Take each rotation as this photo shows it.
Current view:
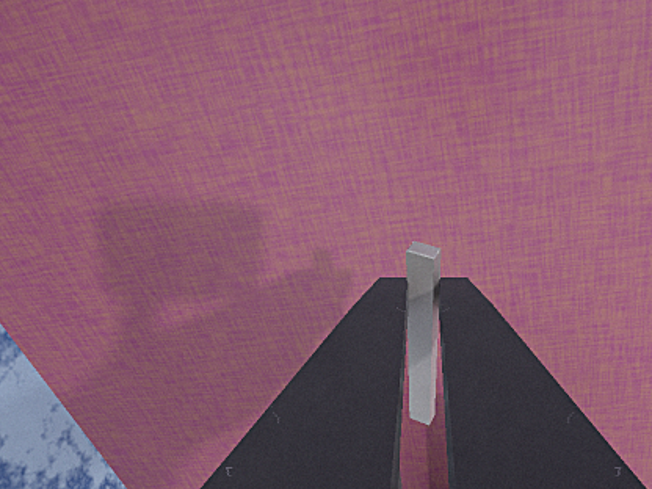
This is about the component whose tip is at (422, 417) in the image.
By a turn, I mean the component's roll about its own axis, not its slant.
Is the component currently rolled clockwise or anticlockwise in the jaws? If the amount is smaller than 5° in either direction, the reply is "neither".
Clockwise
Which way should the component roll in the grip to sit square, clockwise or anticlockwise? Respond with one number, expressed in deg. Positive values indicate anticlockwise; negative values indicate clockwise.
24
